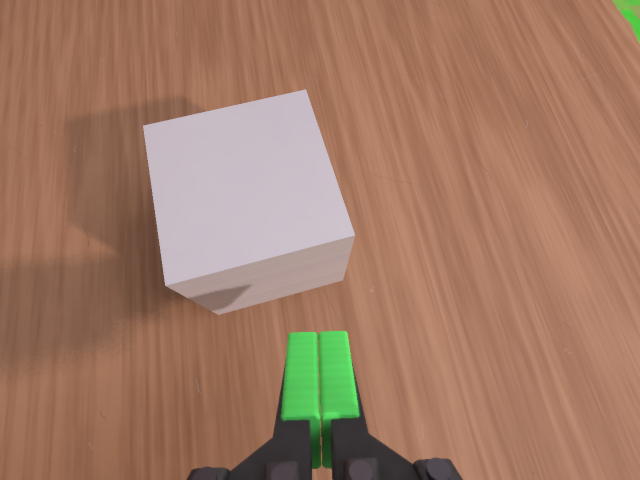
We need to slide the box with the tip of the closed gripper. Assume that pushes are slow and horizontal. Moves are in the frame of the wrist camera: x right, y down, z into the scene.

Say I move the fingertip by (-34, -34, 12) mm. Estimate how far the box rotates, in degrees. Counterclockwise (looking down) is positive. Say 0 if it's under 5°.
-17

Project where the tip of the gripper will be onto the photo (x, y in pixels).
(222, 247)
